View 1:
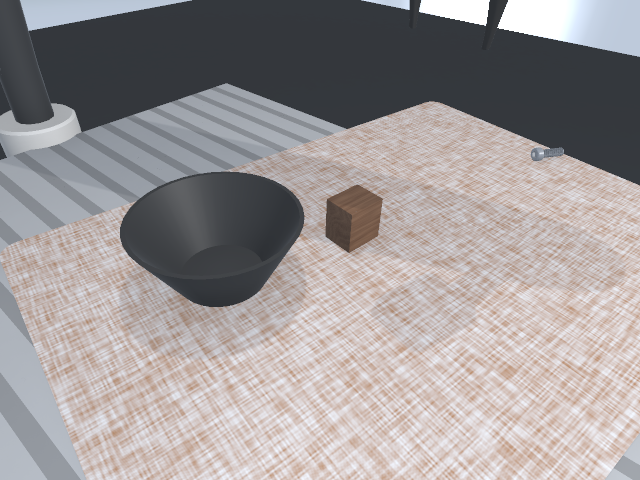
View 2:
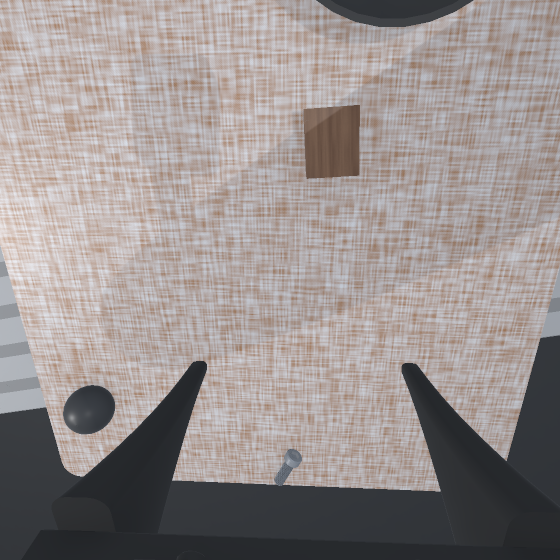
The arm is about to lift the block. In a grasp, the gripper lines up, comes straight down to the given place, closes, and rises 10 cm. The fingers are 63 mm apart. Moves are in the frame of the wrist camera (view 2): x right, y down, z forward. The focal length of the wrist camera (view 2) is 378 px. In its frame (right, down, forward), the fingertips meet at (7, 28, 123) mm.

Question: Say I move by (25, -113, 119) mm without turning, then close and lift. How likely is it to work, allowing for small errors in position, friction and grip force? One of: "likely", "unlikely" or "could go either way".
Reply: likely

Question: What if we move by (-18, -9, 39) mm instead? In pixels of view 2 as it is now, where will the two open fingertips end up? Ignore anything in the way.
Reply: (183, 325) and (329, 325)

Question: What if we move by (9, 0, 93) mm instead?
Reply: (254, 329) and (365, 329)

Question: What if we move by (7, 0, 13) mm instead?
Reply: (233, 358) and (410, 360)

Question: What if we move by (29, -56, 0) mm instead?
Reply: (294, 197) and (491, 194)

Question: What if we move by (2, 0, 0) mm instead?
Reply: (212, 366) and (407, 368)

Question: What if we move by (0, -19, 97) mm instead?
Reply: (238, 296) and (347, 296)

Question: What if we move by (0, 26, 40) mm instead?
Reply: (224, 404) and (371, 407)
